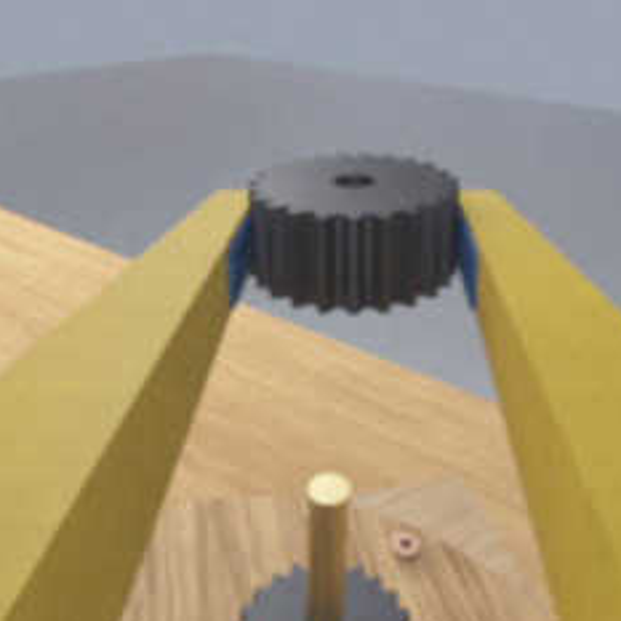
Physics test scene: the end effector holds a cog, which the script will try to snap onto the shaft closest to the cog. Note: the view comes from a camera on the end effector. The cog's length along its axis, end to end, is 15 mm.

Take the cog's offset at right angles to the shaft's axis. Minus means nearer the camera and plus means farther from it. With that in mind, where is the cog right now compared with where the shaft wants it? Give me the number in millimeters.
+4.5 mm
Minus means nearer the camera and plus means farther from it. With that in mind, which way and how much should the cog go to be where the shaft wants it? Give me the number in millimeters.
-4.5 mm
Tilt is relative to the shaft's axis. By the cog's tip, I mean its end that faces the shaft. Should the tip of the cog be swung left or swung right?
It should be swung left.
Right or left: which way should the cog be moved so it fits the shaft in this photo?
left
